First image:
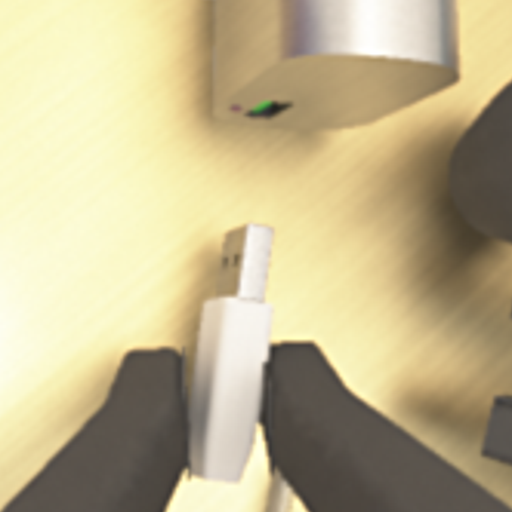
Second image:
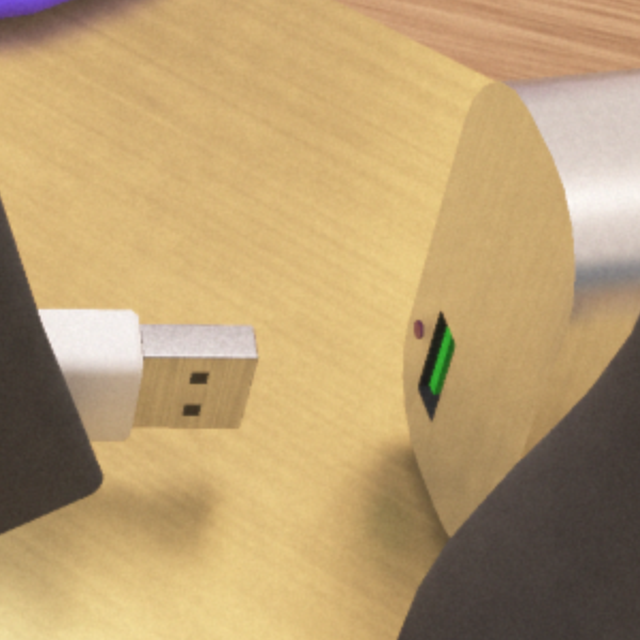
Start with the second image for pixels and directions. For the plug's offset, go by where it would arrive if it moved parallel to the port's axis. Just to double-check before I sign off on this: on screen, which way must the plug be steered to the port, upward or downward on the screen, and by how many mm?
Downward, 1.2 mm
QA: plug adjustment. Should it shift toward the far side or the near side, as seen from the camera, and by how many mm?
Near side, 2.5 mm
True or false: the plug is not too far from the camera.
False
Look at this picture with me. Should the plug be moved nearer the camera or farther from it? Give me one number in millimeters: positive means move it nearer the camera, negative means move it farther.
+2.5 mm
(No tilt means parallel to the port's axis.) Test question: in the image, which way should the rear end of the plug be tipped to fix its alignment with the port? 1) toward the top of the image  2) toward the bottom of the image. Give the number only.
2
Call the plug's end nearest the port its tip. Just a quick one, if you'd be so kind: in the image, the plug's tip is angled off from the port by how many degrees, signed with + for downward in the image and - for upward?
+7.0°
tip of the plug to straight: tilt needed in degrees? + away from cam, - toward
+3.0°
